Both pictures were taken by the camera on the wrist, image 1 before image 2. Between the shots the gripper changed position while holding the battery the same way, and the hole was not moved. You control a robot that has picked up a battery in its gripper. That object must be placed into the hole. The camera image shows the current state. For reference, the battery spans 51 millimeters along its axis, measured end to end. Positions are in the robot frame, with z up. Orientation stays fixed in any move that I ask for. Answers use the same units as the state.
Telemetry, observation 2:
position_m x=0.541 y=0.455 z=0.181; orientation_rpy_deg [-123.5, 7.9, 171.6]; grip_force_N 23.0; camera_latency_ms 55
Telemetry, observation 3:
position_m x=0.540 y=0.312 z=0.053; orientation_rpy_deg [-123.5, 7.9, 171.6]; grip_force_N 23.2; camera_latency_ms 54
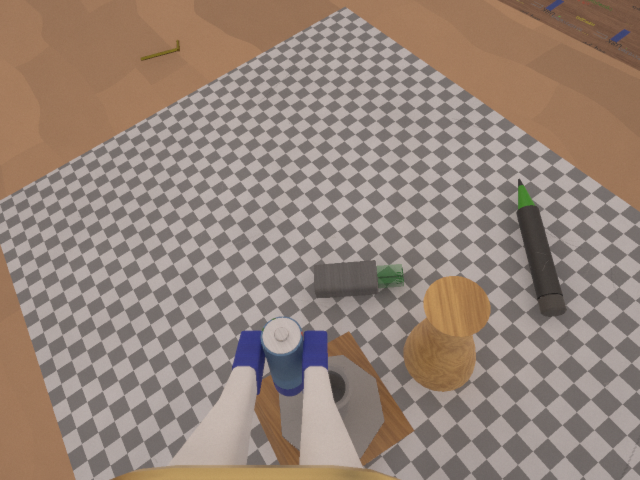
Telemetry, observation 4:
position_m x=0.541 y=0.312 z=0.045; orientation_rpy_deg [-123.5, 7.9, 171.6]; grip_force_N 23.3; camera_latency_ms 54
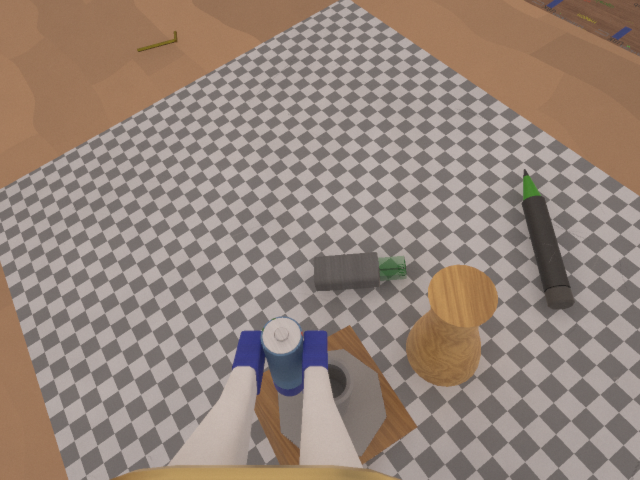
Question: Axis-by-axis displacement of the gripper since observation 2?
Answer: x=0.000 y=-0.143 z=-0.136
